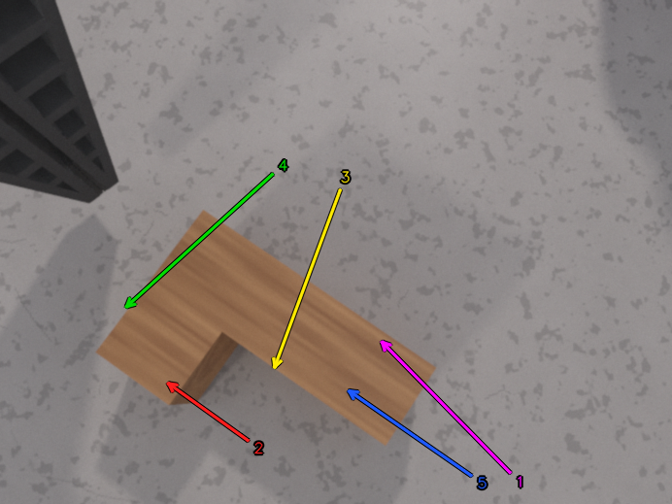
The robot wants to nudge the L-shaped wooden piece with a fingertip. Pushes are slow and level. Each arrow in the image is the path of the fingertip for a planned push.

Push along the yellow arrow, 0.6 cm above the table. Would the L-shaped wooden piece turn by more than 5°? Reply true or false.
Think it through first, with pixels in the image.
The push goes from (340, 189) to (274, 367).
In the image, it goes mostly down.
The center of mass is at (267, 333). Projected to the push's height, it's at (270, 337).
The push's line passes right of the center of mass.
Pushing down, right of the center of mass, turns it clockwise.
Answer: true
